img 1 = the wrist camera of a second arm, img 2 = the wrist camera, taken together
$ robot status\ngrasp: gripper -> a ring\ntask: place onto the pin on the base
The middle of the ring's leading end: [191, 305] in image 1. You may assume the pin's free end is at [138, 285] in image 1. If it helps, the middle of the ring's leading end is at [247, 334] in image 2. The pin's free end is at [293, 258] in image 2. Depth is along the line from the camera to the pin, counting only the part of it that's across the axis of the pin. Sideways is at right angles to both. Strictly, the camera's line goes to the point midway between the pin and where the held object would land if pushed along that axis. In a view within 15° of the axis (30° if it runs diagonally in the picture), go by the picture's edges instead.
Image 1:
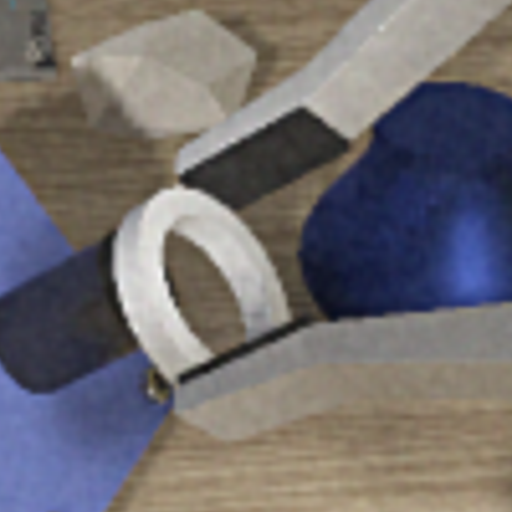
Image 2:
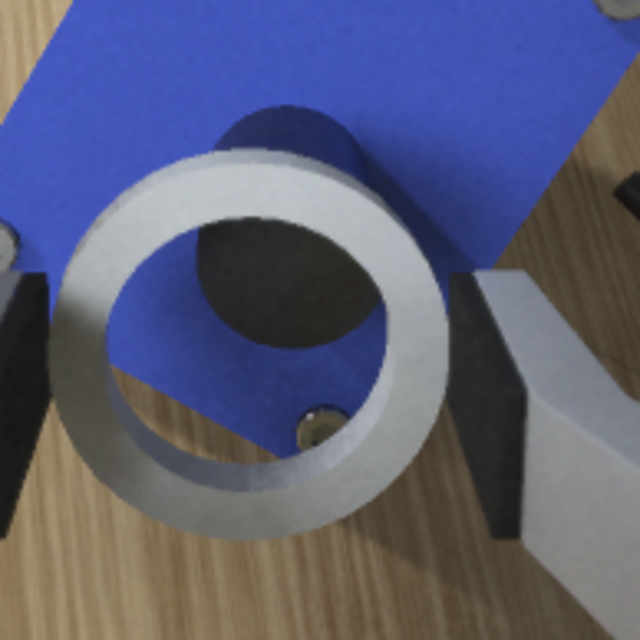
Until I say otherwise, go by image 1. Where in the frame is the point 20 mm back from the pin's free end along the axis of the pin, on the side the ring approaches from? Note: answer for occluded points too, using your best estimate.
[238, 233]
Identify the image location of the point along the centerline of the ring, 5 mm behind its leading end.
[216, 291]
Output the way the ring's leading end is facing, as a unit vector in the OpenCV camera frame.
[-0.70, 0.33, 0.63]
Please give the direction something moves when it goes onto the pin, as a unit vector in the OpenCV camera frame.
[-0.71, 0.30, 0.64]
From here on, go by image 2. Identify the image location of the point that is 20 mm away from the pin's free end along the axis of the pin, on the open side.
[301, 340]
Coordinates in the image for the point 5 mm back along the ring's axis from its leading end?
[249, 355]
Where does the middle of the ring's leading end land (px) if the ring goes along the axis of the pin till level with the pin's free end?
[247, 307]
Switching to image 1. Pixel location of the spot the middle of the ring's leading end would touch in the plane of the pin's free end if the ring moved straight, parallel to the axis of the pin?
[159, 321]
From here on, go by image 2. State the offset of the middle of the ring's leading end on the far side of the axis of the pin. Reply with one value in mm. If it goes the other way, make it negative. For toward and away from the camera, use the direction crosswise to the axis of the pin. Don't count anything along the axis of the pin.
5
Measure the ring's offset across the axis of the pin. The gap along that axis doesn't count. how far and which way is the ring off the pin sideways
4 mm left
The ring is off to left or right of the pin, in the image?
Left
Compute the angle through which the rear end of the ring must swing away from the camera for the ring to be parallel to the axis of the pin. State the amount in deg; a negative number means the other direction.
1
